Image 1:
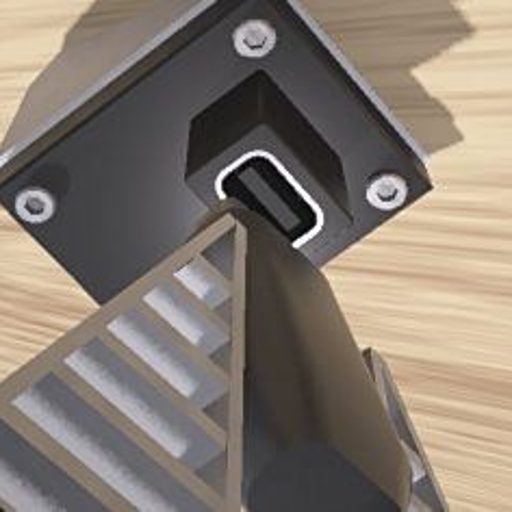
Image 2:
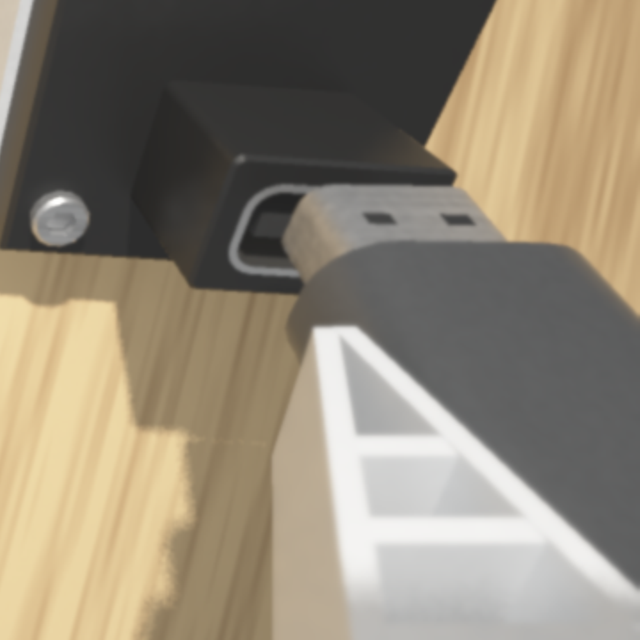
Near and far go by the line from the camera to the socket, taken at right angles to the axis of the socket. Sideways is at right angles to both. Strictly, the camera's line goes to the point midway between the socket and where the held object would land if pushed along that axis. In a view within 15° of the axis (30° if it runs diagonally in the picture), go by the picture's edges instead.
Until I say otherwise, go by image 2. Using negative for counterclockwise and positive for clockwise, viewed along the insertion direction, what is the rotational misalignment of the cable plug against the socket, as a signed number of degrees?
-4.2°
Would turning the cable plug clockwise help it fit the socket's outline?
Yes.
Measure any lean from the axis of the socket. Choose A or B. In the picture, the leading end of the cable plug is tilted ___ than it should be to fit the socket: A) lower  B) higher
B
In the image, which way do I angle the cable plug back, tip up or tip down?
Tip down
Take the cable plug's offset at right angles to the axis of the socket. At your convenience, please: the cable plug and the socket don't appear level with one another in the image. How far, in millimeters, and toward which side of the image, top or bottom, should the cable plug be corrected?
Toward the bottom, 4 mm
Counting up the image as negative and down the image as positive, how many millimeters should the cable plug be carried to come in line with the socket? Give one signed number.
+4 mm
